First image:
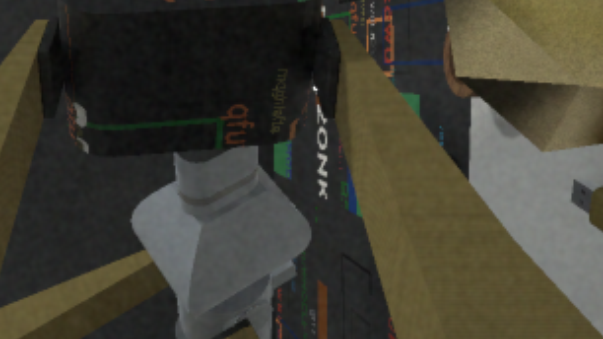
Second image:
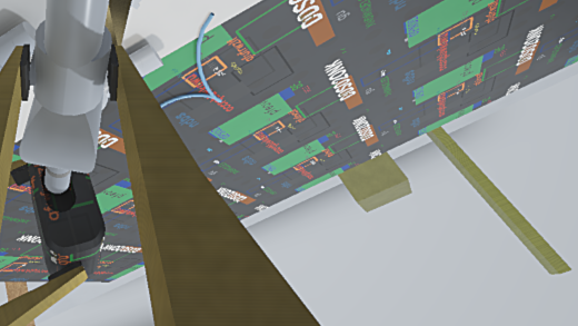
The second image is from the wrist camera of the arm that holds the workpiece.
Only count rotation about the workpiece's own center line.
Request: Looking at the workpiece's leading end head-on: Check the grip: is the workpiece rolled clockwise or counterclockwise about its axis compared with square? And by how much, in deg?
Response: Counterclockwise, 9°
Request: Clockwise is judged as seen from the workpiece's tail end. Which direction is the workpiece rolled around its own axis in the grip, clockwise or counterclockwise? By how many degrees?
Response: Clockwise, 9°
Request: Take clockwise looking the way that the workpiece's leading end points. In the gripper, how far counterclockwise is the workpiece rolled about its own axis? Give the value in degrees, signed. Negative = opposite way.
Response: -9
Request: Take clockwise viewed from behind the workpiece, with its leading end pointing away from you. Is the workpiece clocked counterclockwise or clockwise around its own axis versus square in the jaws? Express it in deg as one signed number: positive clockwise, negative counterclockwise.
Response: 9
